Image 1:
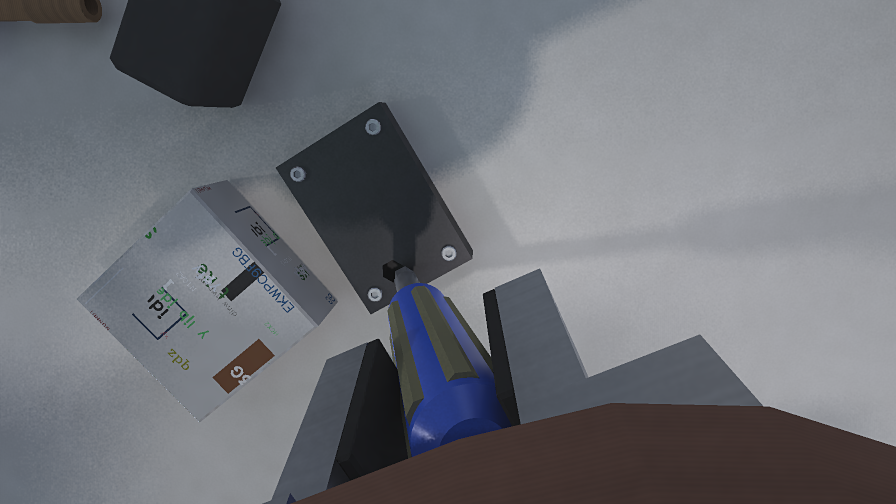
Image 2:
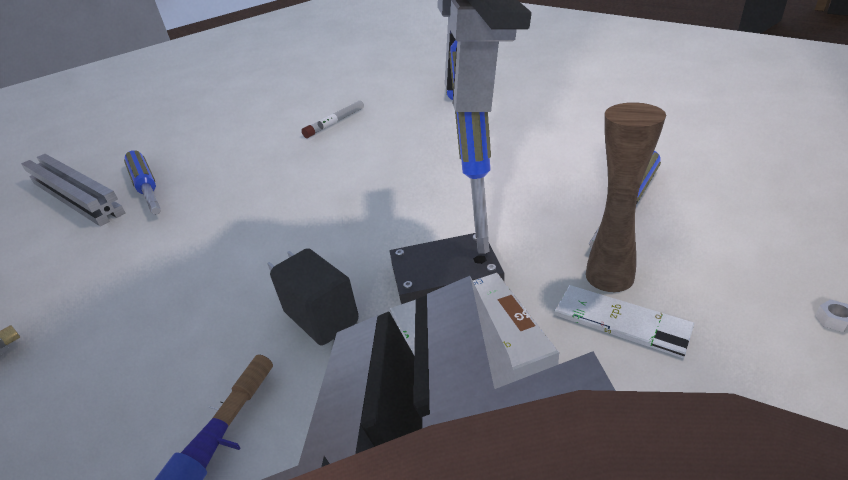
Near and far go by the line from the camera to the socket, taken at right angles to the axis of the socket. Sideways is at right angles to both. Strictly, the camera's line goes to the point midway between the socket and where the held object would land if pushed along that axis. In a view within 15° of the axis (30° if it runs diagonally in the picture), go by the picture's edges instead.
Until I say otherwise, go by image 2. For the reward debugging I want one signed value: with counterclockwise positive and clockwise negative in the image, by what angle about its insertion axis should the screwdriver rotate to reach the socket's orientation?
5°

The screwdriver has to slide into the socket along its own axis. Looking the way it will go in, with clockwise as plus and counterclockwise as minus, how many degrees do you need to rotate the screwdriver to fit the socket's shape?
-5°

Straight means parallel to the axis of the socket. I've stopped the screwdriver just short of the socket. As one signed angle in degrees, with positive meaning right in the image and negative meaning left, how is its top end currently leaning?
-2°

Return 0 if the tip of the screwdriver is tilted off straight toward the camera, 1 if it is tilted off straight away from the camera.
0

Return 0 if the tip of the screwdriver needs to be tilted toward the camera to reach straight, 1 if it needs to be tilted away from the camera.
1

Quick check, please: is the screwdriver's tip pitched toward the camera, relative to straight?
Yes

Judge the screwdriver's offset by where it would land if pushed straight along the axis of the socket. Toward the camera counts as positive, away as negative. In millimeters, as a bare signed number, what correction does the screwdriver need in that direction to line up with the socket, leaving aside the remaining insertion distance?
3.6

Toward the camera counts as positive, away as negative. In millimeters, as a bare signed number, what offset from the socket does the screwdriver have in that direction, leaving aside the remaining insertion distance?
-3.6

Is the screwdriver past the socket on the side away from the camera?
Yes

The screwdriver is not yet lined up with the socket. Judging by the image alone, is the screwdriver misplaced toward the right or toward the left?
Toward the right
